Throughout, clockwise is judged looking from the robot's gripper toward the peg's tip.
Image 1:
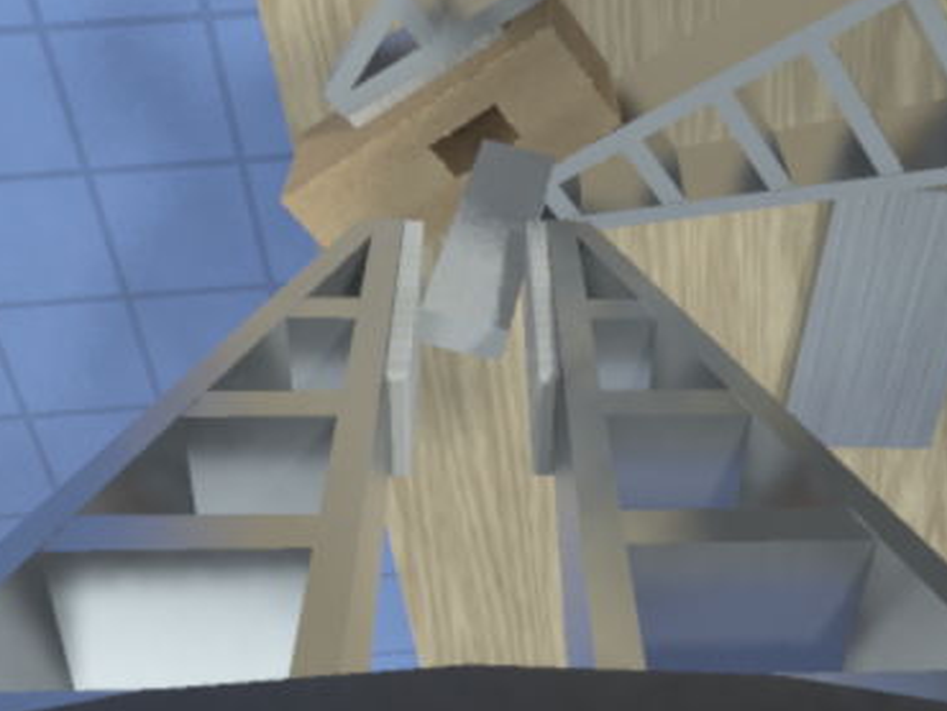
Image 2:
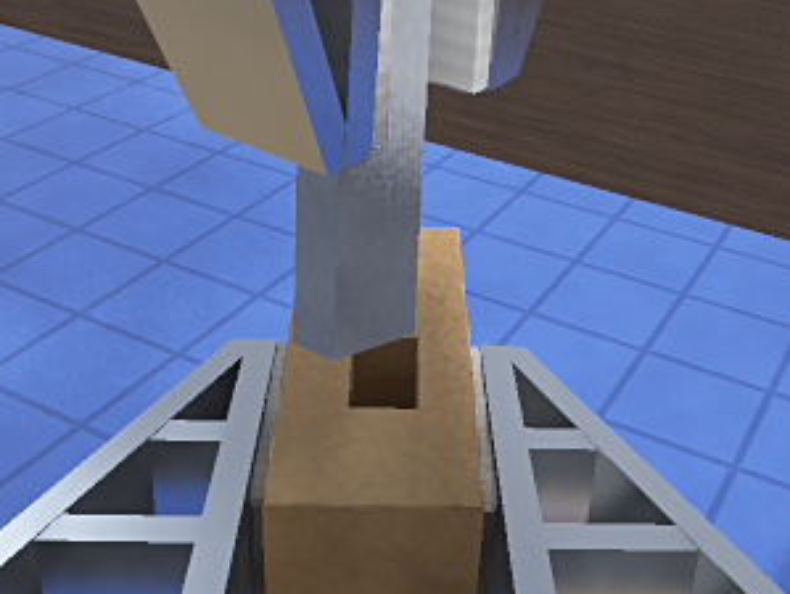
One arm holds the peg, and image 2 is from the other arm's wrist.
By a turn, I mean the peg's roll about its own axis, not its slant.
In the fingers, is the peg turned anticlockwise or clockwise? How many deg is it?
Clockwise, 7°
